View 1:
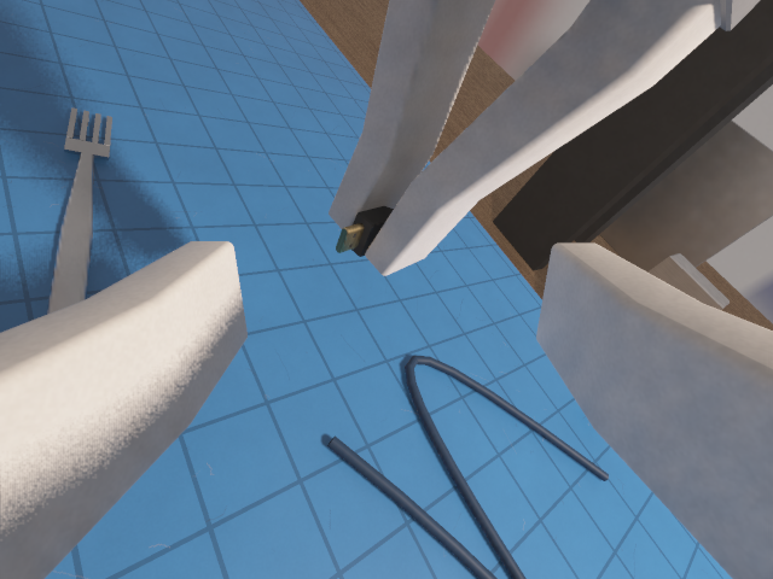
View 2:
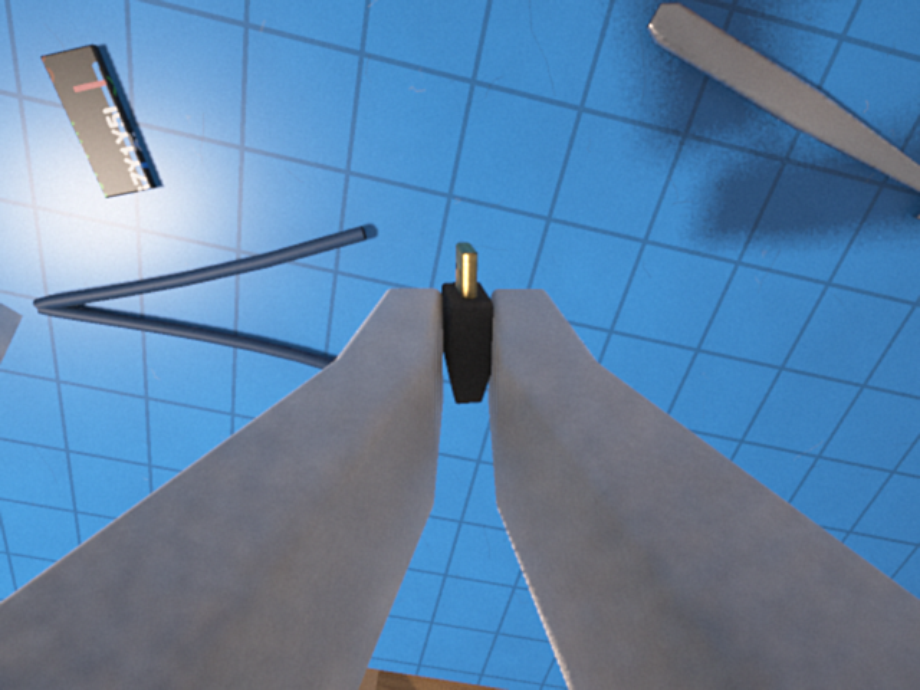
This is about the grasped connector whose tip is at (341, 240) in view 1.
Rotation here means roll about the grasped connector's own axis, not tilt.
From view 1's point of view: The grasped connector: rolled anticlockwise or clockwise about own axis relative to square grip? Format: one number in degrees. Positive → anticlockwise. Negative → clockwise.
9
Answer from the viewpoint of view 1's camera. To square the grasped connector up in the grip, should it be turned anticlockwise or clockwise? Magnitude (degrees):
clockwise, 9°
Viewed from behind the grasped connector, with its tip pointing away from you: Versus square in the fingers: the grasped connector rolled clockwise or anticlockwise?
clockwise
